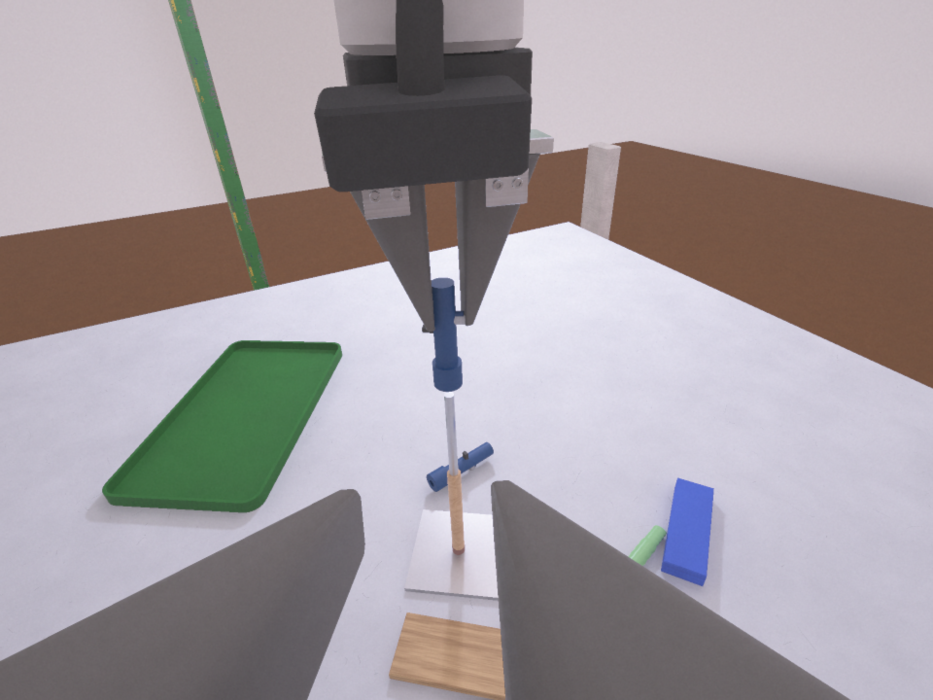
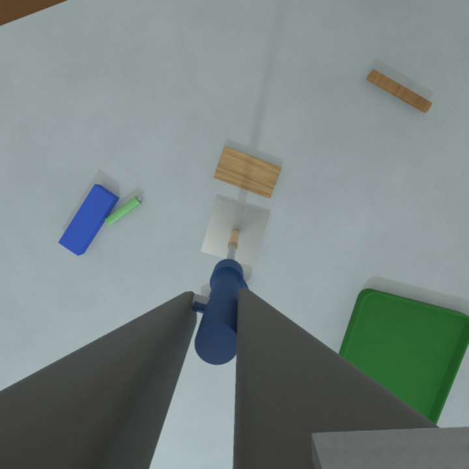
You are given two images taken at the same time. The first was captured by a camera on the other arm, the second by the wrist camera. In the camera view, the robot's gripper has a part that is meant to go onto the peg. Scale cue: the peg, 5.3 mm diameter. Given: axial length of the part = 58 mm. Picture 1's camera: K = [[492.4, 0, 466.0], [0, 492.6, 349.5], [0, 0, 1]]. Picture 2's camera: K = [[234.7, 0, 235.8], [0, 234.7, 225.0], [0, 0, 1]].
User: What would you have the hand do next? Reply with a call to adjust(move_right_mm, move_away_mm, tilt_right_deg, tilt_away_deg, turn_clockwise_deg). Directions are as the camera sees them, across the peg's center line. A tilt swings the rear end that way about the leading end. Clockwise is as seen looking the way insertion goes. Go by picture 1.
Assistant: adjust(0.0, 0.0, 0, 0, 0)
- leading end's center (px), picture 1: (448, 383)
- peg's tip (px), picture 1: (449, 394)
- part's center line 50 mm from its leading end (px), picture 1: (442, 297)
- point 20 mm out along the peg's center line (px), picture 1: (447, 363)
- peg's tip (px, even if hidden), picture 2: (228, 269)
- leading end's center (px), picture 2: (228, 273)
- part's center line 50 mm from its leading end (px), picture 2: (219, 328)
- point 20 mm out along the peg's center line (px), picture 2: (226, 282)
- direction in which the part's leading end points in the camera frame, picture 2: [0.02, -0.11, 0.99]
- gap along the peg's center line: 7 mm
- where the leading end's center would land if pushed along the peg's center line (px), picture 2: (229, 269)
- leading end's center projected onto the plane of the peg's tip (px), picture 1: (449, 394)
